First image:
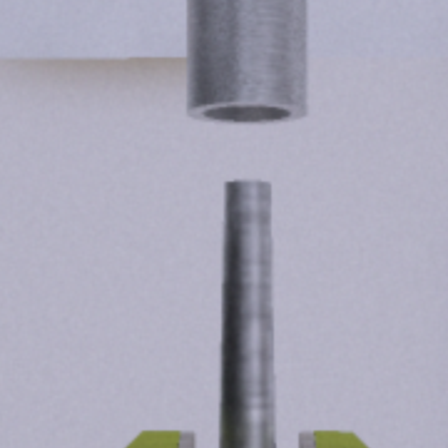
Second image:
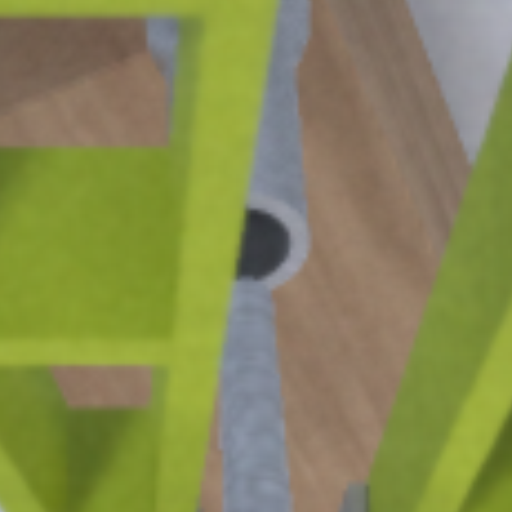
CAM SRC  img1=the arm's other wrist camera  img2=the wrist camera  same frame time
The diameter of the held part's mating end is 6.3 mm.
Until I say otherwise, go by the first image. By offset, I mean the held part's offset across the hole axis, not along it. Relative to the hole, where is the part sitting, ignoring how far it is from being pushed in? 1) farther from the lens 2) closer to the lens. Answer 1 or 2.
2
